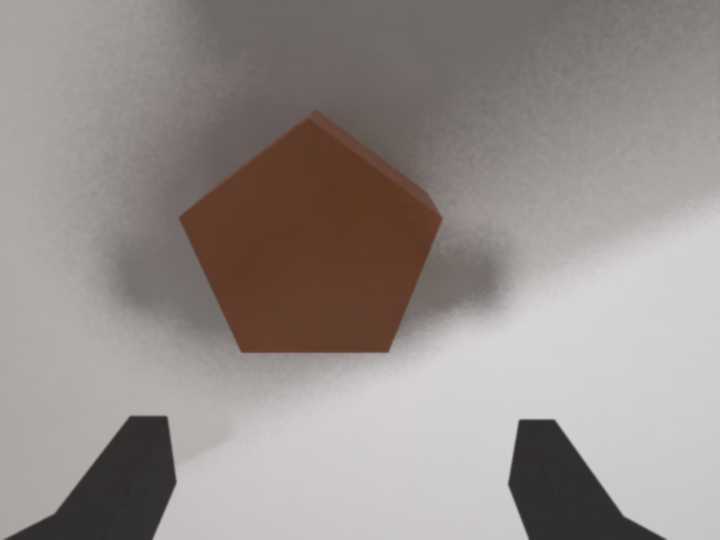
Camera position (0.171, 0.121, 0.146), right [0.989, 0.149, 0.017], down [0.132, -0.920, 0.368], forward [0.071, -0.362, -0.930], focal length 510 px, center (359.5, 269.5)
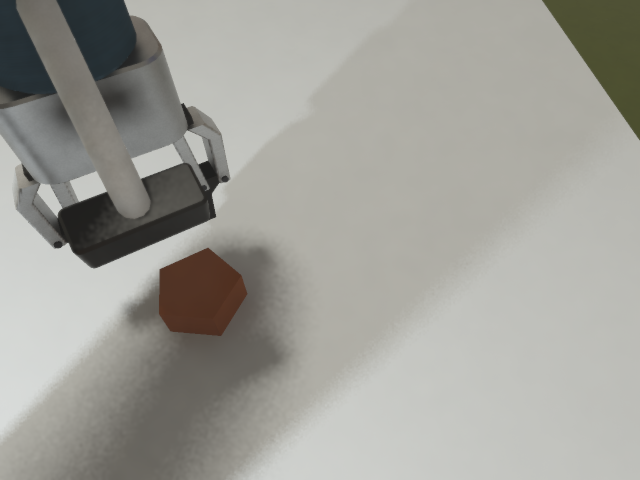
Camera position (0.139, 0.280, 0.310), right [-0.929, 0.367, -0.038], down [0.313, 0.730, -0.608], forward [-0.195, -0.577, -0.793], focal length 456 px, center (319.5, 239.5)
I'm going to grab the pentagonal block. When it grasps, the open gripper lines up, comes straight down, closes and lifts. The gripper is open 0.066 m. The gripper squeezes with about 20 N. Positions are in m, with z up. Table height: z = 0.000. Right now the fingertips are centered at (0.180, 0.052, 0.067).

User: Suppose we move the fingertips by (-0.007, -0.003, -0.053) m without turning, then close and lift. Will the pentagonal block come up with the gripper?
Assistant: Yes
